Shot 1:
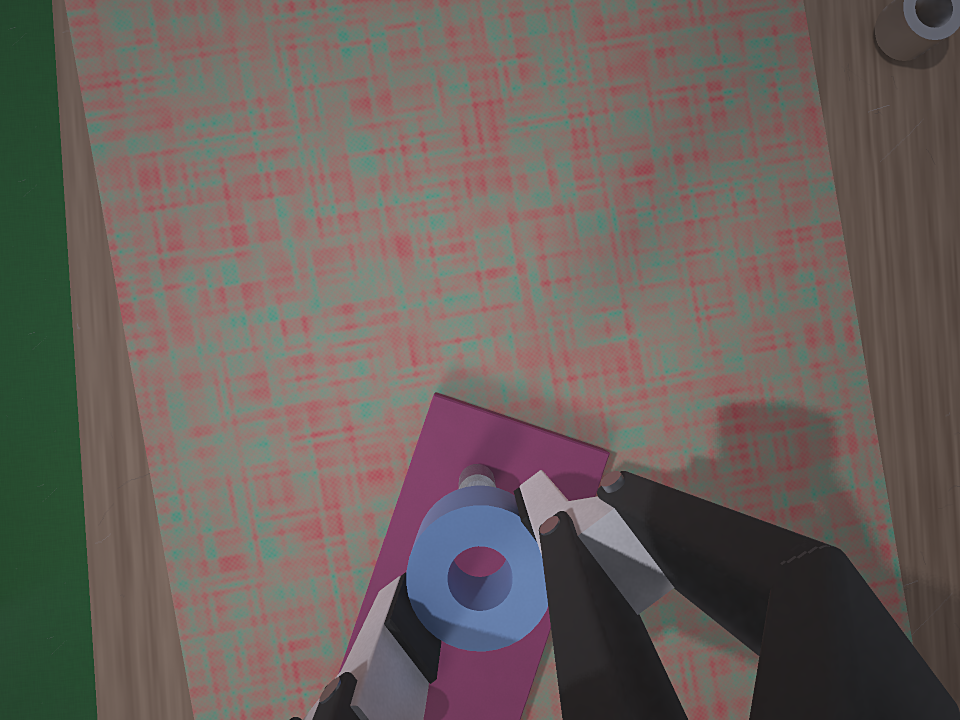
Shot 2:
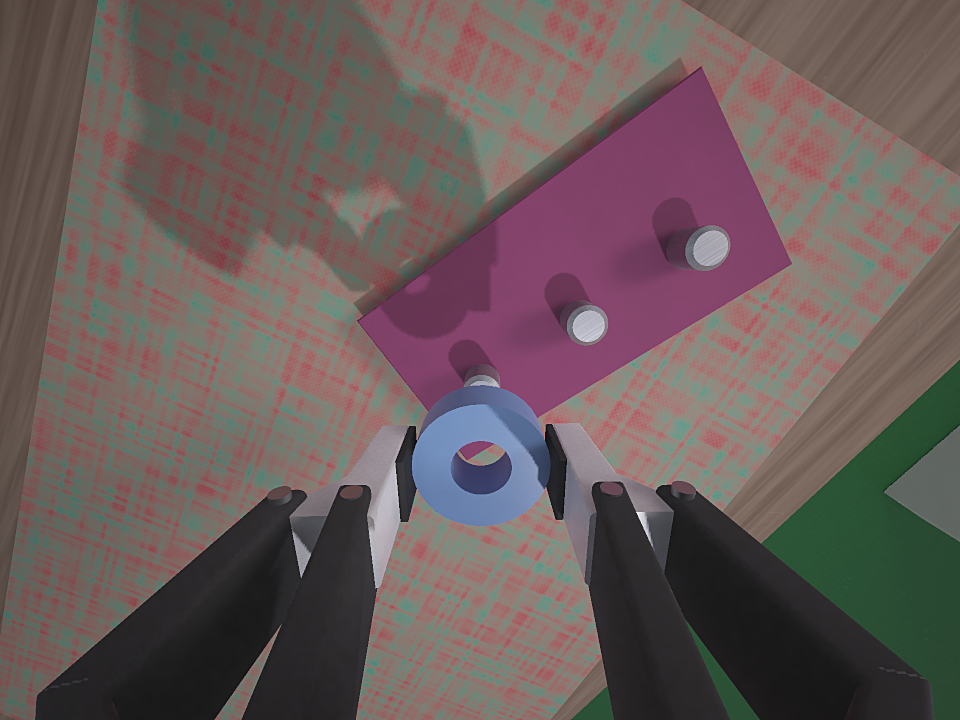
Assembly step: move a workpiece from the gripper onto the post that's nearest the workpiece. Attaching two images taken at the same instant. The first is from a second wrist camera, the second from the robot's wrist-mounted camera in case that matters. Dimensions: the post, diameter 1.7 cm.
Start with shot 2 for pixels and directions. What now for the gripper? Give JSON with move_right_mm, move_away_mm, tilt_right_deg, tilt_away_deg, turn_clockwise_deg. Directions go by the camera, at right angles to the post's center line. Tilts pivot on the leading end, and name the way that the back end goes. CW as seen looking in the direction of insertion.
{"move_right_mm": -0.8, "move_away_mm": 0.5, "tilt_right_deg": -2, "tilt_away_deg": 0, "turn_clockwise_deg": 0}
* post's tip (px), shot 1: (477, 495)
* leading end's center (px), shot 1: (479, 548)
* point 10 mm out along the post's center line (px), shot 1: (478, 505)
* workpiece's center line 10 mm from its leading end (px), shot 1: (480, 567)
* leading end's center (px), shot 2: (480, 441)
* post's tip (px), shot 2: (481, 394)
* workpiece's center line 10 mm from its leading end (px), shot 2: (481, 458)
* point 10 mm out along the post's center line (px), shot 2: (480, 403)
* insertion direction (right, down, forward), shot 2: [0.03, -0.28, 0.96]
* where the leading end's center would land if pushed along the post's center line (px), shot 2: (483, 393)
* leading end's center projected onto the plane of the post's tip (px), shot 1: (476, 498)
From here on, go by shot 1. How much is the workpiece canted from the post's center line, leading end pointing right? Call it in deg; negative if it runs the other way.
2
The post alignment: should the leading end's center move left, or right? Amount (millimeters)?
0 mm
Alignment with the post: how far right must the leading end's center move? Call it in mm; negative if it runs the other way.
0
